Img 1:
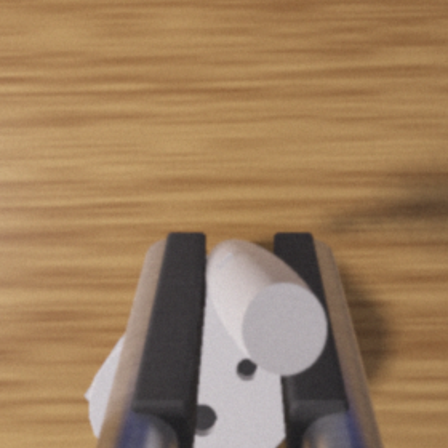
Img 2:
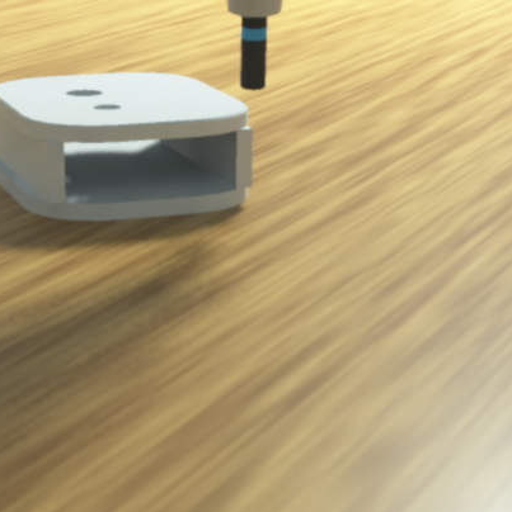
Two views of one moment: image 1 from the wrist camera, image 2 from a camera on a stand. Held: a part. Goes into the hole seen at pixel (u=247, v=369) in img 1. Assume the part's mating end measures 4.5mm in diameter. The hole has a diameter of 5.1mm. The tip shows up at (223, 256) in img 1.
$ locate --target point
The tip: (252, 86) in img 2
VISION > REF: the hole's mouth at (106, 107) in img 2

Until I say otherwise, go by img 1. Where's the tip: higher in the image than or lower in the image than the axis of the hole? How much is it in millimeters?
higher, 27 mm

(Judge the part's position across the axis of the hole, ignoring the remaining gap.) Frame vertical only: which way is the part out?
Toward the top

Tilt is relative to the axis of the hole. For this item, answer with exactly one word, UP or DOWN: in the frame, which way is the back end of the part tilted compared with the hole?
UP

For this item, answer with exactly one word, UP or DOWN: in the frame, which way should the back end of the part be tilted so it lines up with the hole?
DOWN

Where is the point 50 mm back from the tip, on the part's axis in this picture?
(254, 293)

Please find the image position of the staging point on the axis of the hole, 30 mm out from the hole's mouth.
(248, 432)

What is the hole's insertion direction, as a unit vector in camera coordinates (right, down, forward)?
[0.01, 0.13, 0.99]

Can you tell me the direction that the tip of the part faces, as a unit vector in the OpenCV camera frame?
[-0.12, 0.20, 0.97]

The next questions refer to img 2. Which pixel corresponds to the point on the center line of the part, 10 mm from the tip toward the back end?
(254, 31)

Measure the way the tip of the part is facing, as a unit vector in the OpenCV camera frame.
[0.00, 0.90, 0.43]

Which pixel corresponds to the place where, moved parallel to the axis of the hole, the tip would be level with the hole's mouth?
(252, 115)

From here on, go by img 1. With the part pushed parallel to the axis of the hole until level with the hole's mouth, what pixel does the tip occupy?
(224, 252)
